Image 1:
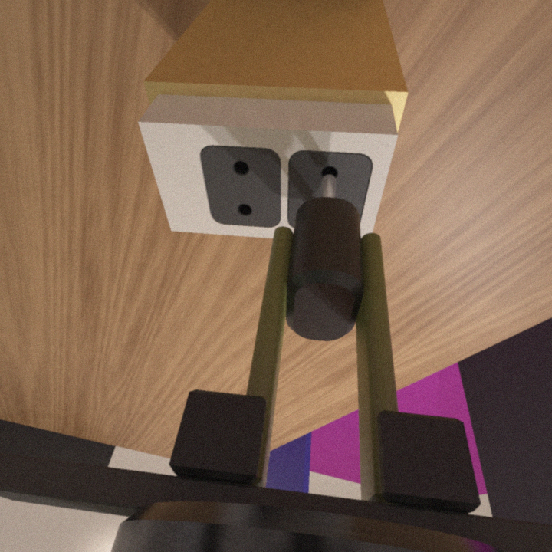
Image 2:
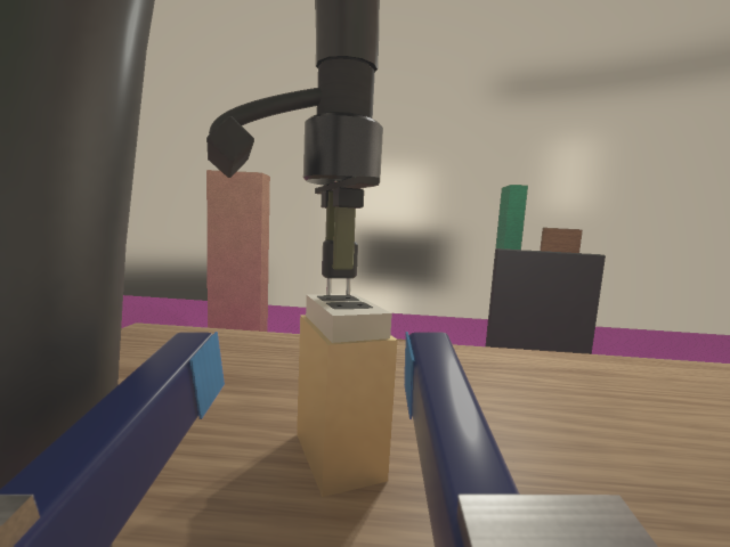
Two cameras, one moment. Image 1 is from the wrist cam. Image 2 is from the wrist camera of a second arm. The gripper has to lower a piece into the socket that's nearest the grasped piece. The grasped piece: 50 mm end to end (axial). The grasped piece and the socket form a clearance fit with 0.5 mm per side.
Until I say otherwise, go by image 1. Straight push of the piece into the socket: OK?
Yes. It's lined up and straight, so push it straight in.
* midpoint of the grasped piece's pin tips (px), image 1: (326, 201)
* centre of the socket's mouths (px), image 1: (326, 195)
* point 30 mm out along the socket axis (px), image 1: (324, 253)
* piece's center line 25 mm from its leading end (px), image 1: (324, 249)
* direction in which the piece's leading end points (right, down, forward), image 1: [0.11, -0.76, 0.64]
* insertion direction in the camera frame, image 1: [0.11, -0.76, 0.64]
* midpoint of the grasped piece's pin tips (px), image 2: (338, 295)
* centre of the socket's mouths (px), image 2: (338, 298)
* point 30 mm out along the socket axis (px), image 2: (339, 266)
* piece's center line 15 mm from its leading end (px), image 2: (339, 279)
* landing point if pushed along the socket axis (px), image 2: (338, 298)
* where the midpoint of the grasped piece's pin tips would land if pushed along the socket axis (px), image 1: (326, 196)

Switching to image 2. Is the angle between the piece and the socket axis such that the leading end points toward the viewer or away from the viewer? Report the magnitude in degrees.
0.1 deg toward

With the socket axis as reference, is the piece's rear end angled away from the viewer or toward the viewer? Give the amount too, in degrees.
0.1 deg away
